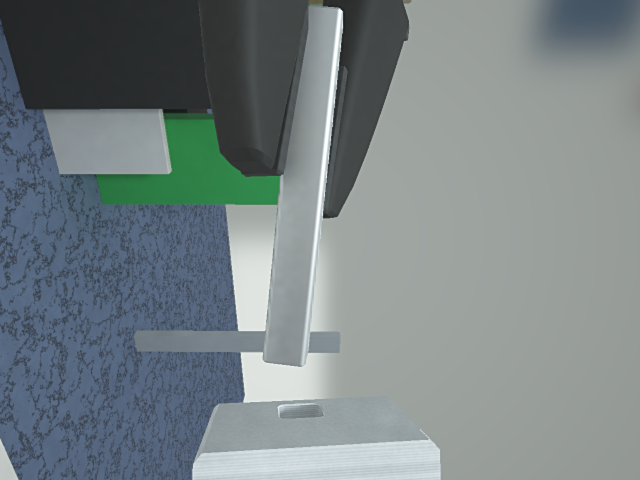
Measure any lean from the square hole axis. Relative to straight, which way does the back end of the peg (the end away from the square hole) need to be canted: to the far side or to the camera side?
Far side
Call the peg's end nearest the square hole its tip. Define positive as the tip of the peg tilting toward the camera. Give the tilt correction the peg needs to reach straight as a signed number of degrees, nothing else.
10
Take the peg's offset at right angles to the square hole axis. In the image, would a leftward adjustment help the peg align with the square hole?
No
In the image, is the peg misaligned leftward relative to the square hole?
Yes
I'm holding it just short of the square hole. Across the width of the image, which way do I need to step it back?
To the right.
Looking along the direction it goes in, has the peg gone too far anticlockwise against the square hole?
No
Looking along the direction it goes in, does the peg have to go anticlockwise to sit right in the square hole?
Yes
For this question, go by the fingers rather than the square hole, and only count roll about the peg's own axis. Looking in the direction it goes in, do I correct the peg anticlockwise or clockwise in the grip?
clockwise
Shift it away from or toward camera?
Away
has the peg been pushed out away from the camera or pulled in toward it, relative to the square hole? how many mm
pulled in toward the camera, 12.2 mm
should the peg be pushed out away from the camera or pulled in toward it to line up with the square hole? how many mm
pushed out away from the camera, 12.2 mm
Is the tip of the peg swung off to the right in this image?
No.
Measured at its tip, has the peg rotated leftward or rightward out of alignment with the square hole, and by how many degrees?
Leftward, 6°
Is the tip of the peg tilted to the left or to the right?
The tip is tilted to the left.
